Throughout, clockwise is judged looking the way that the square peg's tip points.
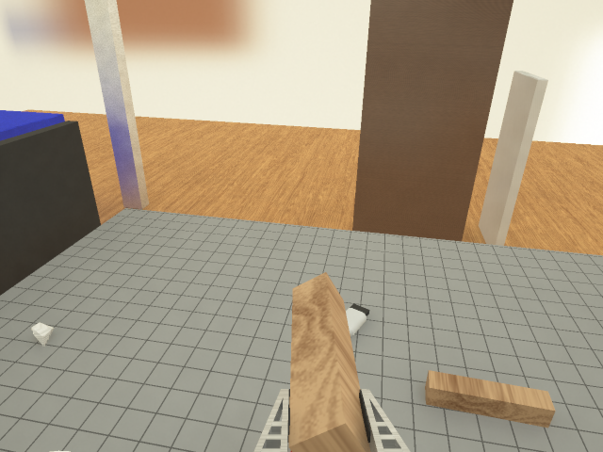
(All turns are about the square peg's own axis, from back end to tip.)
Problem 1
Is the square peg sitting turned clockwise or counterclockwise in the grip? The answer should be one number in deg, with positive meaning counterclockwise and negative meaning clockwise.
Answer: 31
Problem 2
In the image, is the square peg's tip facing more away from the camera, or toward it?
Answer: away
